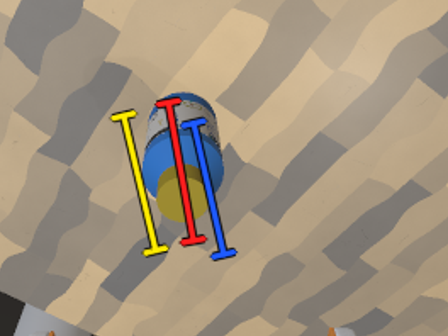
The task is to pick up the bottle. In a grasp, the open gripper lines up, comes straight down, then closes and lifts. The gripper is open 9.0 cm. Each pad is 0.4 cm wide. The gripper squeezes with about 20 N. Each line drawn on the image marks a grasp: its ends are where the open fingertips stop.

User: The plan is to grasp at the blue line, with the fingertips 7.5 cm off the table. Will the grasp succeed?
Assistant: No.
